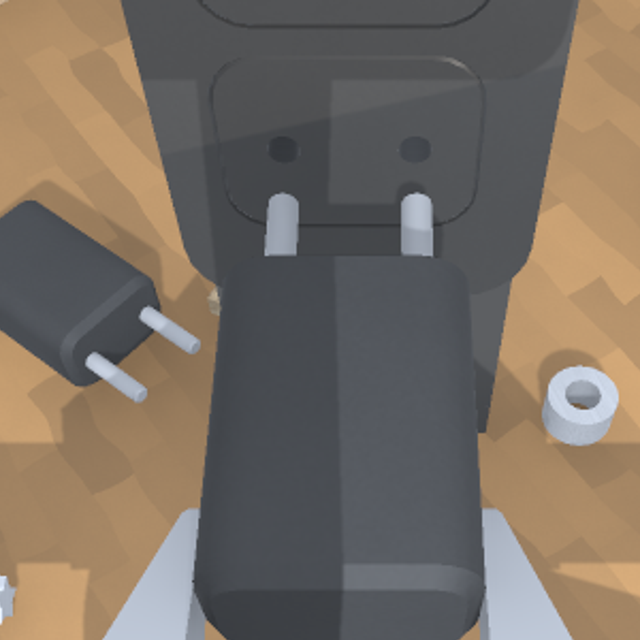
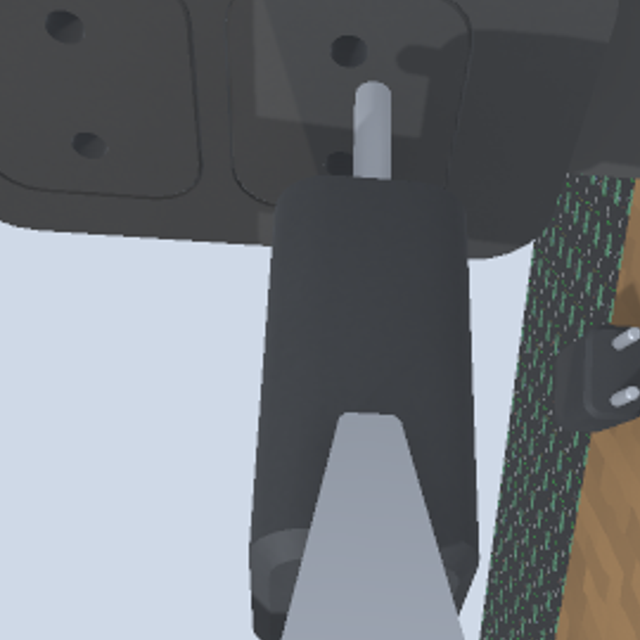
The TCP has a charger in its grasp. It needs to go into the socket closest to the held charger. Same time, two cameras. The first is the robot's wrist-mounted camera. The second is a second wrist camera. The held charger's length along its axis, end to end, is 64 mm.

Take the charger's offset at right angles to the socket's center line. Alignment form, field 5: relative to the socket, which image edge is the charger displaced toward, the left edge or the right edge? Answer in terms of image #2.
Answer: Right edge
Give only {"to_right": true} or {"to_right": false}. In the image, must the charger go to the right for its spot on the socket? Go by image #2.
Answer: {"to_right": false}
